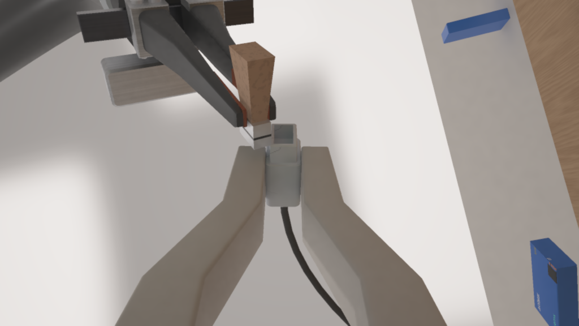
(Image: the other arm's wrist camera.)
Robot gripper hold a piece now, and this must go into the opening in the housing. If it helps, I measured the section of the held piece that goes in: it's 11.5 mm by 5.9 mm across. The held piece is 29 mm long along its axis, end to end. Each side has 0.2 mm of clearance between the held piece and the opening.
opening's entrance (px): [283, 133]
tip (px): [255, 139]
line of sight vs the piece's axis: 58.2 degrees
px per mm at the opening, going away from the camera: 1.6
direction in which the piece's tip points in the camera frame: [-0.01, 0.82, 0.58]
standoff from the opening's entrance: 0.2 mm
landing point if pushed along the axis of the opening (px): [255, 139]
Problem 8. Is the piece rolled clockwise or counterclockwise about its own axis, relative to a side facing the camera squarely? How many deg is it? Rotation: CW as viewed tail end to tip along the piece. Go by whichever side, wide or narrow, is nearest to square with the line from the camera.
22.3 degrees counterclockwise
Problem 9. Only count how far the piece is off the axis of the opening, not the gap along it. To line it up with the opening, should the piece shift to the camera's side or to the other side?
the other side
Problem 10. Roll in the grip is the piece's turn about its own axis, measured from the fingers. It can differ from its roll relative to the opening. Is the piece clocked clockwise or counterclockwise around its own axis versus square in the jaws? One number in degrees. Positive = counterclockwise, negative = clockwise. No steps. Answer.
2.1
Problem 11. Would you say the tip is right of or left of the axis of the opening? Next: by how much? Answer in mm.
9.1 mm left
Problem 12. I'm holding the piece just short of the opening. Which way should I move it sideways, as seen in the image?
Right.
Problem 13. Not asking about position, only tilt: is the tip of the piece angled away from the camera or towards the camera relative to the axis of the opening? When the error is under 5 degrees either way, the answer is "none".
none
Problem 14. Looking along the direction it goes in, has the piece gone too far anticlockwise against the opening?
Yes
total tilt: 0.5 degrees
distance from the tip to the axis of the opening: 9.8 mm
